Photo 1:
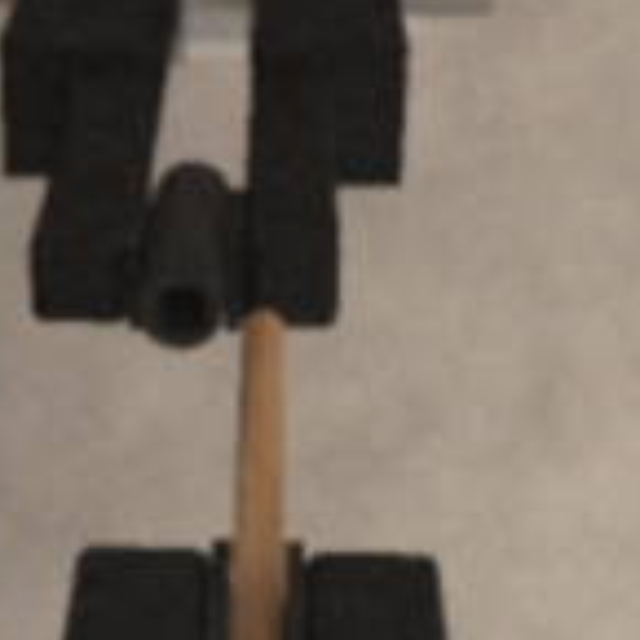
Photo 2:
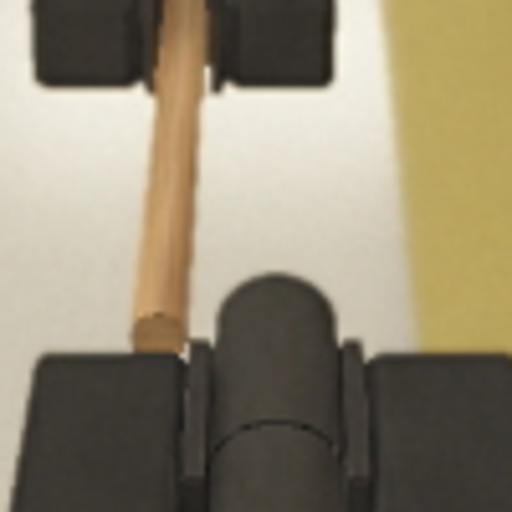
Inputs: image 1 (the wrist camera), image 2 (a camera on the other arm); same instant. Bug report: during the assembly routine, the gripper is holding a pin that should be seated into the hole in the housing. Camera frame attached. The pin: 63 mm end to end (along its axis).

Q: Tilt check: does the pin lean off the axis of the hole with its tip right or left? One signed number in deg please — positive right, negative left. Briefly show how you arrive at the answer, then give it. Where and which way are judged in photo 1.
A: Tip at (263, 329)
50 mm back along its center line: (256, 597)
If it were straight, that would be at (256, 597)
The difference has a component of 0.0 px left
At about 11.09 px/mm, that's 0.0 / 11.09 = 0.0 mm
Its rear end leans asin(0.0 / 50) = 0° that way
Answer: 0
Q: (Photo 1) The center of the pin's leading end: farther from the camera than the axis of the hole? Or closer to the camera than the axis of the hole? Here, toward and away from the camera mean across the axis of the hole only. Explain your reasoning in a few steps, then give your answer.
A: Photo 1: tip at (263, 329), hole at (180, 311)
Photo 2: tip at (158, 338), hole at (276, 323)
Let g be the gap along the axis, d the offset away from photo 1's camera, and s the offset to the right in photo 1
s ≈ 9.7 mm
In photo 1 it looks 1.0 mm out along the axis: 0.48 g + 0.88 d - 0.04 s = 1.0
In photo 2 it looks -1.1 mm out along the axis: 0.57 g - 0.82 d - 0.04 s = -1.1
Solving: g = 0.6 mm, d = 1.3 mm
Answer: Farther
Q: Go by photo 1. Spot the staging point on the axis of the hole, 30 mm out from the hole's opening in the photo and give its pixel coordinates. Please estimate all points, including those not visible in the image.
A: (164, 454)
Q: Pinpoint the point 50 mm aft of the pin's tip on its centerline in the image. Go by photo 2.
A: (183, 53)
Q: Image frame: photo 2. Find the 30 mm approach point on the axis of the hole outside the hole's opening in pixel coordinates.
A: (276, 138)
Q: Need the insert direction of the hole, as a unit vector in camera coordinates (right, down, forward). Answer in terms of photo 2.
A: [0.00, 0.40, -0.92]
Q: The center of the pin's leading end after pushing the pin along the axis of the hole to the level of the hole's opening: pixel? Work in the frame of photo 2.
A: (158, 342)
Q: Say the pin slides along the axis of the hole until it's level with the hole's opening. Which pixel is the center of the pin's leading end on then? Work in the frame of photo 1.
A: (263, 327)
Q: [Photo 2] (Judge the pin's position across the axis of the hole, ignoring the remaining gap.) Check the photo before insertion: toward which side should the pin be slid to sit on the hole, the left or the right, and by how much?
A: The right, 9.5 mm
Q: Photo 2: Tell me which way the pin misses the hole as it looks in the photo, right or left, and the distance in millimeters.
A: Left, 9.5 millimeters
